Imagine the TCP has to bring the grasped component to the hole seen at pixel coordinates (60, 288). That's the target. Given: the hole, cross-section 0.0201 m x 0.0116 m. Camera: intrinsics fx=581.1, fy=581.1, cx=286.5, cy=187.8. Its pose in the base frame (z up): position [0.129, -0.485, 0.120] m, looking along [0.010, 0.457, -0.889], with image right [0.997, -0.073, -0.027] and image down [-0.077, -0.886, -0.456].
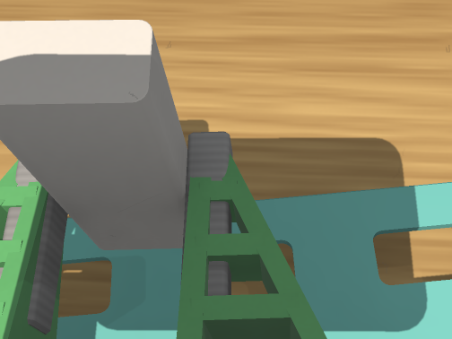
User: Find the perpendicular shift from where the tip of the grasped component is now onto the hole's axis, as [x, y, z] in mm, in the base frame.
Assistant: [-20.5, -7.2, 0.0]
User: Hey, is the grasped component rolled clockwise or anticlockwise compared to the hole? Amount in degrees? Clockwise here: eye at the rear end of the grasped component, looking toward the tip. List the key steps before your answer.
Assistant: Across its tip, its midline runs from [98, 222] to [202, 220]
Matched to the hole, that would run from [98, 225] to [202, 217]
So it's rolled about 3° clockwise
Final answer: Clockwise, 3°
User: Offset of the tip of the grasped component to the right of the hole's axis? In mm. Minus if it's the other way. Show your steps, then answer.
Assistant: Tip at [150, 221], hole at [60, 288]
Gap along the axis ≈ 12.3 mm
Pushed straight in, it lands at [164, 246]
Its miss has a component of 98.6 px to the right
Scale that way ≈ 4.94 px/mm
Offset = 98.6 / 4.94 = 20.0 mm
Final answer: 20.0
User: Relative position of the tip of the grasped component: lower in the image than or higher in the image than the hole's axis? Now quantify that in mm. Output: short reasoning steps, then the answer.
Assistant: Tip at [150, 221], hole at [60, 288]
Gap along the axis ≈ 12.3 mm
Pushed straight in, it lands at [164, 246]
Its miss has a component of 41.7 px toward the top of the picture
Scale that way ≈ 4.79 px/mm
Offset = 41.7 / 4.79 = 8.7 mm
Final answer: Higher, 8.7 mm
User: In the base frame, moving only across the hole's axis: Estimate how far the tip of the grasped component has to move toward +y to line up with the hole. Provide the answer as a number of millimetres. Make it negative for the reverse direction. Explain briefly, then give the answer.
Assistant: Move to the right ≈ -19.9 mm, along [1.00, -0.07, 0.00]
Move toward the bottom of the picture ≈ 8.7 mm, along [-0.07, -1.00, 0.00]
y: -19.9 × -0.07 + 8.7 × -1.0 = -7.3 mm
Final answer: -7.3
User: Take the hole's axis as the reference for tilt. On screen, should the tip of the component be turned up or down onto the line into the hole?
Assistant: down
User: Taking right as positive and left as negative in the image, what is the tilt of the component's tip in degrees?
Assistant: -3°
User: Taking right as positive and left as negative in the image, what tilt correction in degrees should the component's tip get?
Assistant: 3°
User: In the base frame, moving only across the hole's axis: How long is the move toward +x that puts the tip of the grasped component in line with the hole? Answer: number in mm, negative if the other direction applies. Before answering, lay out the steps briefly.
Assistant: Move to the right ≈ -19.9 mm, along [1.00, -0.07, 0.00]
Move toward the bottom of the picture ≈ 8.7 mm, along [-0.07, -1.00, 0.00]
x: -19.9 × 1.0 + 8.7 × -0.07 = -20.5 mm
Final answer: -20.5
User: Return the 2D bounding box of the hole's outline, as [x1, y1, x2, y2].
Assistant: [5, 255, 112, 322]
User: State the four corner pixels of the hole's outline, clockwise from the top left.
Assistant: [12, 265], [112, 255], [109, 312], [5, 322]
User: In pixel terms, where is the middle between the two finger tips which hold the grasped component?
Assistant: [131, 144]
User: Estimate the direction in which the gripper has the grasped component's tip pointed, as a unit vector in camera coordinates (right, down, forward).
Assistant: [-0.02, 0.39, 0.92]
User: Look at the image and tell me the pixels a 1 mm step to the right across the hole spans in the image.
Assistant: 5.0
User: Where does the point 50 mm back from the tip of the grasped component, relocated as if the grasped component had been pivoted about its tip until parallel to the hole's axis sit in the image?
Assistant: [42, 35]
